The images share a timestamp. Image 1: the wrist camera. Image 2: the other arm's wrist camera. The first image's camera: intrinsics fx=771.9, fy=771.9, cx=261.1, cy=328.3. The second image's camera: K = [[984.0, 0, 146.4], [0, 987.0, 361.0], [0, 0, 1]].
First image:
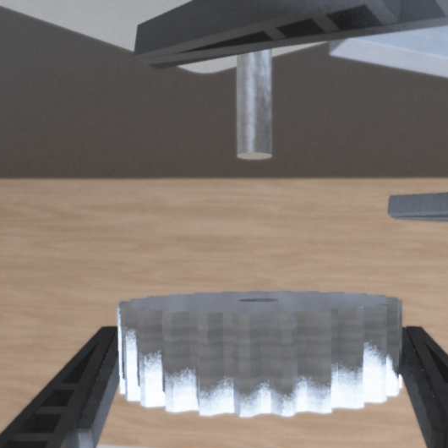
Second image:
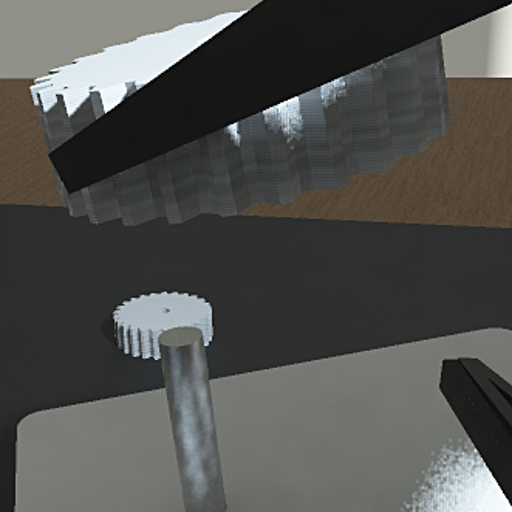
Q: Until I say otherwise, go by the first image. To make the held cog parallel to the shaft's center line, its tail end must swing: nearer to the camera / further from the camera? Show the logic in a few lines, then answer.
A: If it were straight, the held cog would be seen about 89° from end-on
It's seen about 95° from end-on
Its tail end leans 95 - 89 = 6° further from the camera, so its leading end points nearer to the camera
Final answer: Nearer

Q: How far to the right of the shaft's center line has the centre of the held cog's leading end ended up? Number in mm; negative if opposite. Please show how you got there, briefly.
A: Leading end at (259, 300), shaft at (254, 155)
Gap along the axis ≈ 31.5 mm
Pushed straight on, it lands at (259, 137)
Its miss has a component of 5.3 px to the right
Scale that way ≈ 4.87 px/mm
Offset = 5.3 / 4.87 = 1.1 mm
Final answer: 1.1

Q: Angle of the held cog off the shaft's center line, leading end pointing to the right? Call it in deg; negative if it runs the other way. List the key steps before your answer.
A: Leading end at (259, 300)
10 mm back along its center line: (260, 350)
If it were straight, that would be at (259, 351)
The difference has a component of 0.7 px to the right
At about 5.1 px/mm, that's 0.7 / 5.1 = 0.1 mm
Its tail end leans asin(0.1 / 10) = 1° that way, so its leading end points to the left
Final answer: -1

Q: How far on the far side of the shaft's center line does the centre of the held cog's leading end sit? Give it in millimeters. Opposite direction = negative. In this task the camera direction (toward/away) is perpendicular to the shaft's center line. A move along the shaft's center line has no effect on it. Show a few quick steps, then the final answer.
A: The first image: leading end at (259, 300), shaft at (254, 155)
The second image: leading end at (249, 155), shaft at (180, 336)
Let g be the gap along the axis, d the offset away from the first image's camera, and s the offset to the right in the first image
s ≈ 1.1 mm
In the first image it looks 27.4 mm out along the axis: 0.98 g + 0.2 d = 27.4
In the second image it looks 13.5 mm across the axis (right is positive): -0.81 d - 0.58 s = 13.5
Solving: g = 31.5 mm, d = -17.5 mm
Final answer: -17.5
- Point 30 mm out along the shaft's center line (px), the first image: (254, 294)
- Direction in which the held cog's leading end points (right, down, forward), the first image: [-0.01, -0.99, -0.12]
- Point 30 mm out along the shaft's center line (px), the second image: (154, 160)
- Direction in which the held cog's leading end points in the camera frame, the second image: [0.23, 0.89, 0.40]
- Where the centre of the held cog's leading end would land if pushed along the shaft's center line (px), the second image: (270, 353)

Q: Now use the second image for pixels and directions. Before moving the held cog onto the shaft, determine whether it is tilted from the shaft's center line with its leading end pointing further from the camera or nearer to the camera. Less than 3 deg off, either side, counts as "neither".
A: neither

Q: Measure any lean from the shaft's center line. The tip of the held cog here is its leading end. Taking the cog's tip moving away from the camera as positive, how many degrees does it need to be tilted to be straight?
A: 2°
